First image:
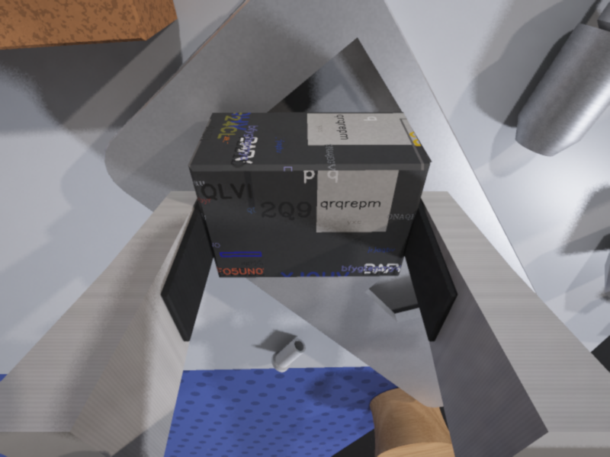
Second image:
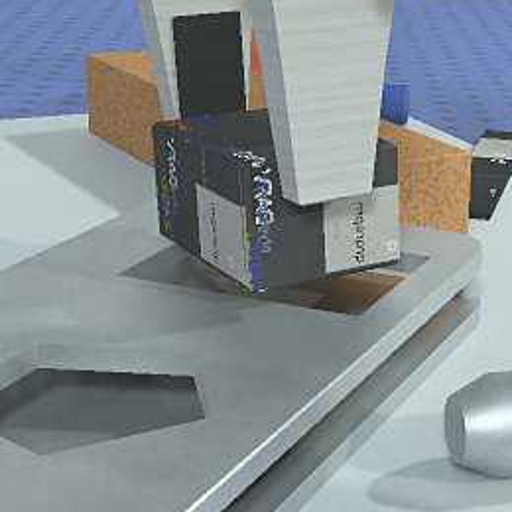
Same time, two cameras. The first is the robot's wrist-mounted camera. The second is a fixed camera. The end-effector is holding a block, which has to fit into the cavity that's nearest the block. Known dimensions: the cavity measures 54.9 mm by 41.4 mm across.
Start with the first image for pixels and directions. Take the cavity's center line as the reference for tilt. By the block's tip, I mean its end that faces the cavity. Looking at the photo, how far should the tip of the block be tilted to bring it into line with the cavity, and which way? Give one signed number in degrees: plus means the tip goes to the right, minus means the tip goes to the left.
-2°

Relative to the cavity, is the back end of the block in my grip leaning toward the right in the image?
No

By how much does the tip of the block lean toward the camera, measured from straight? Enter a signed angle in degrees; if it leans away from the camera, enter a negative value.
2°

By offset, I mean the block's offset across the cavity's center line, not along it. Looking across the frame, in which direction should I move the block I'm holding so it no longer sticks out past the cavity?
To the right.

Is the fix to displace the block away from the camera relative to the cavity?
Yes

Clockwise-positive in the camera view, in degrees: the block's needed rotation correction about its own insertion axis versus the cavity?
-38°
